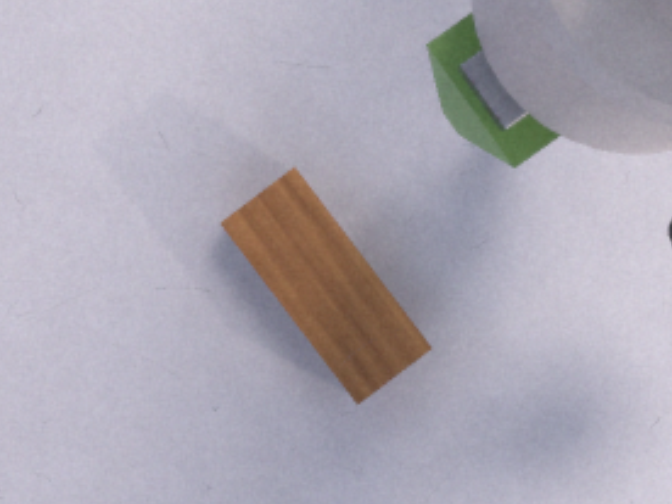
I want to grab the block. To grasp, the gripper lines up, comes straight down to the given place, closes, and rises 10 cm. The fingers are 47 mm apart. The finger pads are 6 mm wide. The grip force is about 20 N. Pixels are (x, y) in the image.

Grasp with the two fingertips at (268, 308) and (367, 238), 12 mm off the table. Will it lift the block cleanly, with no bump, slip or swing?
Yes.
